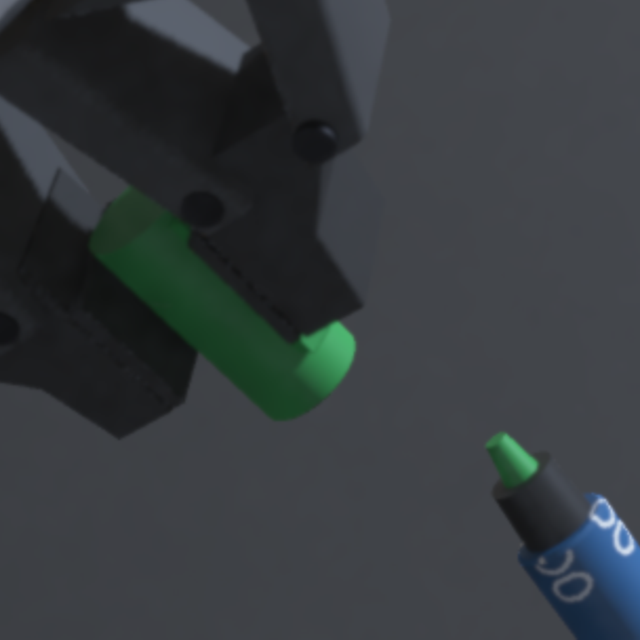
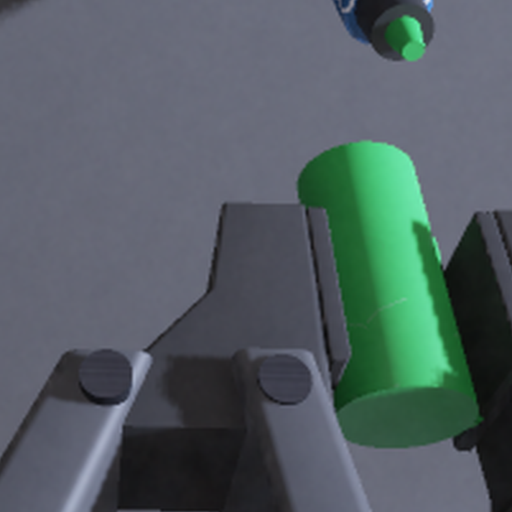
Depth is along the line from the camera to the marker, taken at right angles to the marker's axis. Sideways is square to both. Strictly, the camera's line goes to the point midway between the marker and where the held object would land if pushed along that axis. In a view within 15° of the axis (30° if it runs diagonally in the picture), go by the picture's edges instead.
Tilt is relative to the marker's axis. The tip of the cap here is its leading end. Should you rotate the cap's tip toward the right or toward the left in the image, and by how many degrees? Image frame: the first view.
Toward the left, 7.5°
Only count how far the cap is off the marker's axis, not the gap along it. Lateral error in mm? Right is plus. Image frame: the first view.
-13 mm
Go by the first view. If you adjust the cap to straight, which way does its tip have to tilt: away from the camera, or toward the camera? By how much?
Toward the camera, 12.6 degrees
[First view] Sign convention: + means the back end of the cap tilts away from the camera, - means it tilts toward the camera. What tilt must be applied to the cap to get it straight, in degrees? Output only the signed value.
+12.6
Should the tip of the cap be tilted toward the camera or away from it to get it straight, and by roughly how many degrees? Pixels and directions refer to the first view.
Toward the camera, 12.6°
